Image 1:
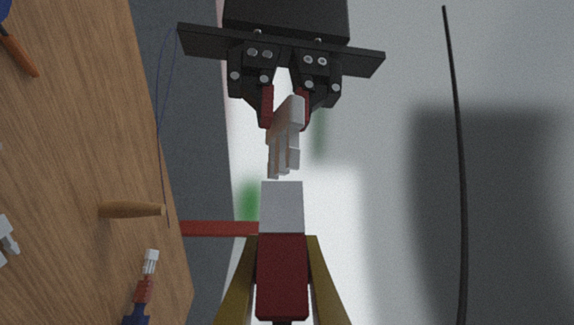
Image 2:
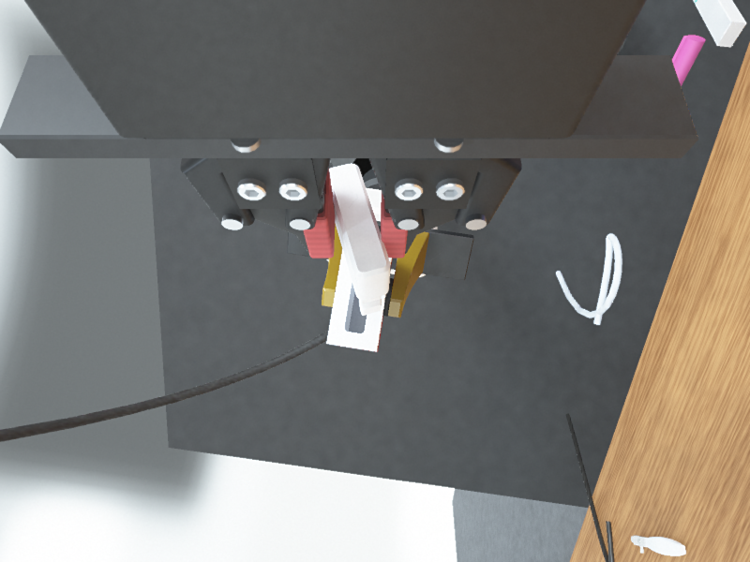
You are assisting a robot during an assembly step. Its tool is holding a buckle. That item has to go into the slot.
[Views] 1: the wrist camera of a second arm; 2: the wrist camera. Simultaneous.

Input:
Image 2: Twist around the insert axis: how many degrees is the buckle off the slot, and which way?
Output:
25°, counterclockwise

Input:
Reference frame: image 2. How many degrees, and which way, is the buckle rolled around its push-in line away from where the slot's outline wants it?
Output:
25° counterclockwise.

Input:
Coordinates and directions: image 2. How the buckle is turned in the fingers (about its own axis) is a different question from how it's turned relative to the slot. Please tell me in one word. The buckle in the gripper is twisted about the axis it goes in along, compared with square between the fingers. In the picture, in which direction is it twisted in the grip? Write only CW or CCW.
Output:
CCW

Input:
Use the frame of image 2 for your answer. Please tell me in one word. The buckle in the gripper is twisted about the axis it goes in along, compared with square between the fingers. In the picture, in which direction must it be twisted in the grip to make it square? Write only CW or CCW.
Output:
CW

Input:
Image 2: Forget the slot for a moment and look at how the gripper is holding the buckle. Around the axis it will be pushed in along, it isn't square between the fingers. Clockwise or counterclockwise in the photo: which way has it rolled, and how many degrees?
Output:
counterclockwise, 16 degrees

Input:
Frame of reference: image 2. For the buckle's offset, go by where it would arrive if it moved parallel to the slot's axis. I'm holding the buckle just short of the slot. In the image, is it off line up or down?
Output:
up

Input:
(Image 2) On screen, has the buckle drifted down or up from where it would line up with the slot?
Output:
Up

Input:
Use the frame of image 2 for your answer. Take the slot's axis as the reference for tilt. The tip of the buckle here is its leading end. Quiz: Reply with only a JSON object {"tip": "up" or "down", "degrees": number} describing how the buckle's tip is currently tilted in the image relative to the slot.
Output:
{"tip": "down", "degrees": 15}

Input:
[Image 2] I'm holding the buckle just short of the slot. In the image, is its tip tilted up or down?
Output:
Down

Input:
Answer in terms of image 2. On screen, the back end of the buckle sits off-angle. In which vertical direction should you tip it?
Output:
Down
